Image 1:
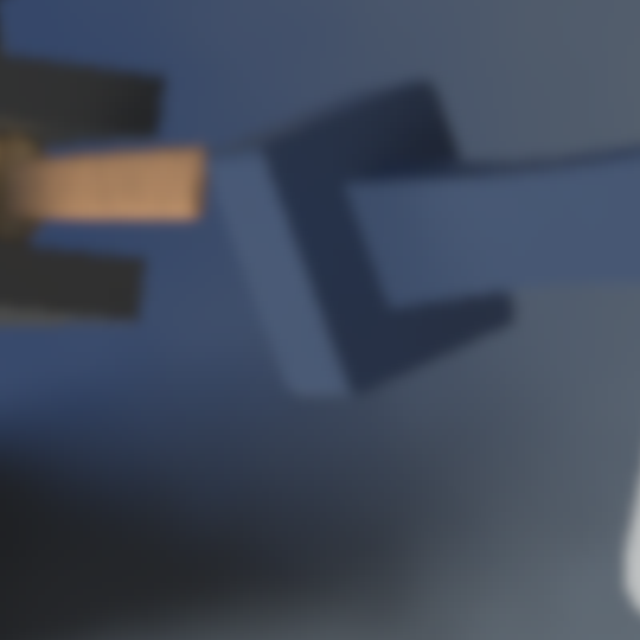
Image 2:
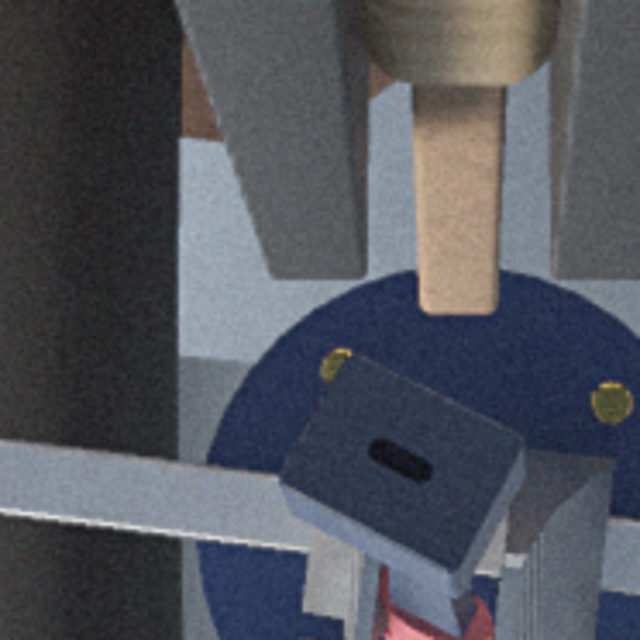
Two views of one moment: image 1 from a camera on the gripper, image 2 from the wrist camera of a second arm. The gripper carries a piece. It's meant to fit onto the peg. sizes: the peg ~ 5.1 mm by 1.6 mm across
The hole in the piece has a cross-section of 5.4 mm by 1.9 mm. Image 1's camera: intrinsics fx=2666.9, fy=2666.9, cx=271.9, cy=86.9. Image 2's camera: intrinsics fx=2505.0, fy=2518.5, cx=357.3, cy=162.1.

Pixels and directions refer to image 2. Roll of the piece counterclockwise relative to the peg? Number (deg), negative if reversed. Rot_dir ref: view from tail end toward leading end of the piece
28
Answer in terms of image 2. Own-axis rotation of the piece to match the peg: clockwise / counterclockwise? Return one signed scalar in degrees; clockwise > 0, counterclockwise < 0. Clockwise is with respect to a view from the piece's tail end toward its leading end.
28
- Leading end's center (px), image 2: (400, 460)
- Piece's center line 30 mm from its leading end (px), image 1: (582, 218)
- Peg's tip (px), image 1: (198, 180)
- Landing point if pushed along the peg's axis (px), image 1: (157, 238)
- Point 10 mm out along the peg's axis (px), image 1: (254, 178)
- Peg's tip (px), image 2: (458, 303)
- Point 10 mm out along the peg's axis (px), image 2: (458, 350)
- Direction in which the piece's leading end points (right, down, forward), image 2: [-0.08, -0.37, -0.92]
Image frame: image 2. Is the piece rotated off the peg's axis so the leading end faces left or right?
Left
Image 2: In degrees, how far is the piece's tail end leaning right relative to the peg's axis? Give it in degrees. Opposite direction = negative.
2
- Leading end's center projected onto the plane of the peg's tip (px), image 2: (391, 342)
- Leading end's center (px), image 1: (327, 239)
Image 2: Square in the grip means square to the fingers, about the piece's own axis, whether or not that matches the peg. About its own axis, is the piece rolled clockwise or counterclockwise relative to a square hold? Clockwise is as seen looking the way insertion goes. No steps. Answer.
Counterclockwise
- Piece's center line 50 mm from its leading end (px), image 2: (433, 601)
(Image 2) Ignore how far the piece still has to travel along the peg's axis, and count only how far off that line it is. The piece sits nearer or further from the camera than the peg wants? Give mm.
Nearer, 2 mm.
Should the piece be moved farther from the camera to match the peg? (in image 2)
Yes
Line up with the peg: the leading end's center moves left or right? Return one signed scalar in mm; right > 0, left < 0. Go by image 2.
5
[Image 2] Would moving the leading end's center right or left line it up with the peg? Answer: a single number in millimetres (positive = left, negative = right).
-5
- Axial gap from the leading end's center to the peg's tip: 28 mm
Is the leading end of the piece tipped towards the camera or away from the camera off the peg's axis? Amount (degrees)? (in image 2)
0 degrees
